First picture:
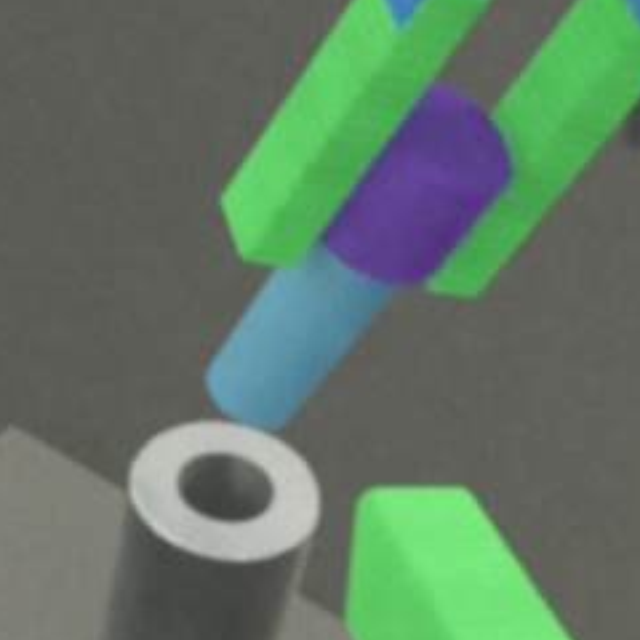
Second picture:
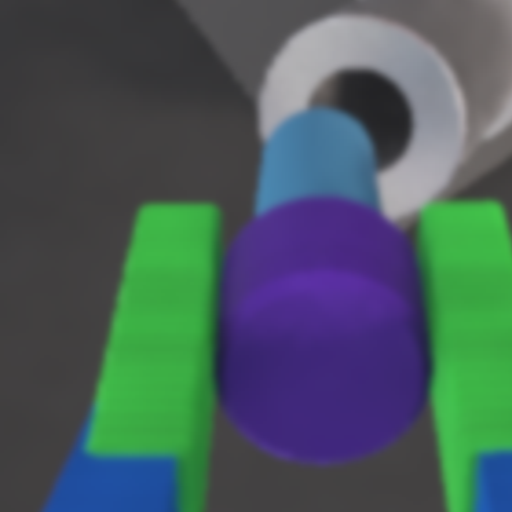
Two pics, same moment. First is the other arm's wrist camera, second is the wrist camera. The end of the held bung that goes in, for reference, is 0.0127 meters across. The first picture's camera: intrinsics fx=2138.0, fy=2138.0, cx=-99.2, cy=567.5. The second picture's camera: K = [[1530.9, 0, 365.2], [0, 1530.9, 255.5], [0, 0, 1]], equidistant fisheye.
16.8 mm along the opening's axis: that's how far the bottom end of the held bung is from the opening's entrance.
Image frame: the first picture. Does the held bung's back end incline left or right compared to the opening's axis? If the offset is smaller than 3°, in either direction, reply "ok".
right
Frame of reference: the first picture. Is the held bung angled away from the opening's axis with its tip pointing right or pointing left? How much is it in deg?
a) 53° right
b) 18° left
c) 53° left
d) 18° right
b
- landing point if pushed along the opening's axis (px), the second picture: [359, 122]
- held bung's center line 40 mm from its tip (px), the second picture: [322, 345]
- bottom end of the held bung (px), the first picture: [248, 393]
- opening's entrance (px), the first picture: [225, 487]
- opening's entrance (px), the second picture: [359, 121]
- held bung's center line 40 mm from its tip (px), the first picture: [421, 163]
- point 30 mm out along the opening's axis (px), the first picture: [267, 312]
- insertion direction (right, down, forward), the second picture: [0.26, -0.31, 0.91]
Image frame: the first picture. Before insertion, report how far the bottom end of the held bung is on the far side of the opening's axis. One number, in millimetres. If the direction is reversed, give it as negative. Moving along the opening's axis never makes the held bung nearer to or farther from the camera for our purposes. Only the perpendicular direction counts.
0
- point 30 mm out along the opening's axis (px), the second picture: [279, 192]
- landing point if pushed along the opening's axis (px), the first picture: [226, 487]
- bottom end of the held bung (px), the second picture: [318, 159]
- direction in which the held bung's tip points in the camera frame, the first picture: [-0.36, 0.58, 0.73]
